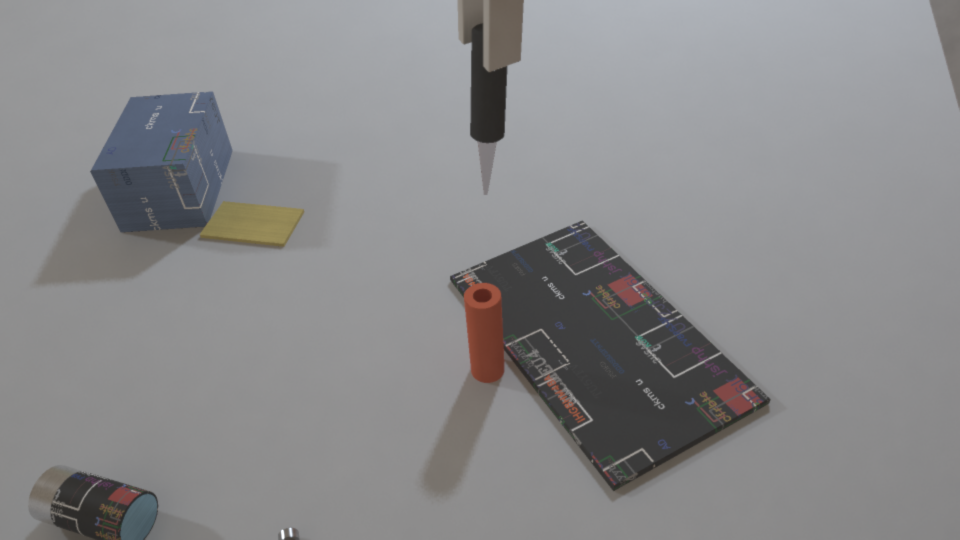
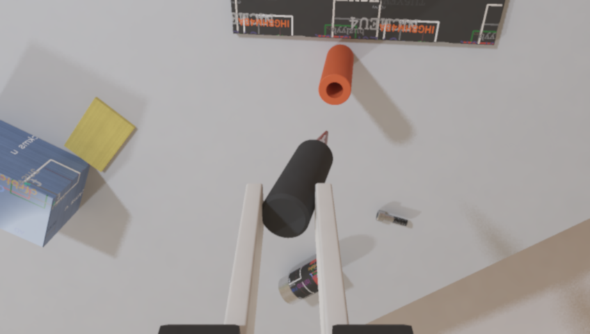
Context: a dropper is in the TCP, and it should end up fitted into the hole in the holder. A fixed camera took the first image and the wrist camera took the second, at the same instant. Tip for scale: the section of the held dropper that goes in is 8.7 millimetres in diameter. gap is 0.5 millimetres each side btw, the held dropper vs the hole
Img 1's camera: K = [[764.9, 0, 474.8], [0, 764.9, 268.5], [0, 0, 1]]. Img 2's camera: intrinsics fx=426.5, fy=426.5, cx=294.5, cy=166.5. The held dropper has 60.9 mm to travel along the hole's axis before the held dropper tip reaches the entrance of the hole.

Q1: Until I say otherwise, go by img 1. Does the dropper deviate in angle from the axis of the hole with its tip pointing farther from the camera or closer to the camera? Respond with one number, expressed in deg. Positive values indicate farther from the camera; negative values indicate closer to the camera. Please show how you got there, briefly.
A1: Tip at (485, 194)
50 mm back along its center line: (488, 84)
If it were straight, that would be at (479, 93)
The difference has a component of 9.3 px farther from the camera
At about 1.32 px/mm, that's 9.3 / 1.32 = 7.0 mm
Its back end leans asin(7.0 / 50) = 8° that way, so its tip points closer to the camera
So: -8
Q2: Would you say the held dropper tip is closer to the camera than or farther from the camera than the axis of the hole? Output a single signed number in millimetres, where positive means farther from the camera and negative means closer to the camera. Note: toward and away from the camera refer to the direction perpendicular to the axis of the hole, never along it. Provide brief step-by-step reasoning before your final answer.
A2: Img 1: tip at (485, 194), hole at (482, 295)
Img 2: tip at (326, 132), hole at (334, 90)
Let g be the gap along the axis, d the offset away from img 1's camera, and s the offset to the right in img 1
s ≈ 4.6 mm
In img 1 it looks 44.1 mm out along the axis: 0.7 g + 0.72 d - 0.01 s = 44.1
In img 2 it looks -0.3 mm across the axis (right is positive): -0.94 d + 0.35 s = -0.3
Solving: g = 61.0 mm, d = 2.0 mm
So: +2.0
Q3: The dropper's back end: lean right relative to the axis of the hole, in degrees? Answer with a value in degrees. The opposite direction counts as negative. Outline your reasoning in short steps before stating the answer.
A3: Tip at (485, 194)
50 mm back along its center line: (488, 84)
If it were straight, that would be at (479, 93)
The difference has a component of 9.9 px right
At about 2.53 px/mm, that's 9.9 / 2.53 = 3.9 mm
Its back end leans asin(3.9 / 50) = 4° that way, so its tip points left
So: +4
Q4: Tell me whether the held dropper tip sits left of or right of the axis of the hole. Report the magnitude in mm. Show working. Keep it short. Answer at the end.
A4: Tip at (485, 194), hole at (482, 295)
Gap along the axis ≈ 60.9 mm
Pushed straight in, it lands at (491, 291)
Its miss has a component of 9.4 px right
Scale that way ≈ 2.04 px/mm
Offset = 9.4 / 2.04 = 4.6 mm
So: Right, 4.6 mm
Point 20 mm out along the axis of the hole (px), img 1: (480, 266)
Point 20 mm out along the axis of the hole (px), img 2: (332, 104)
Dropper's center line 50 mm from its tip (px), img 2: (301, 182)
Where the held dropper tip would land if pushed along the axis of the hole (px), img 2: (335, 81)
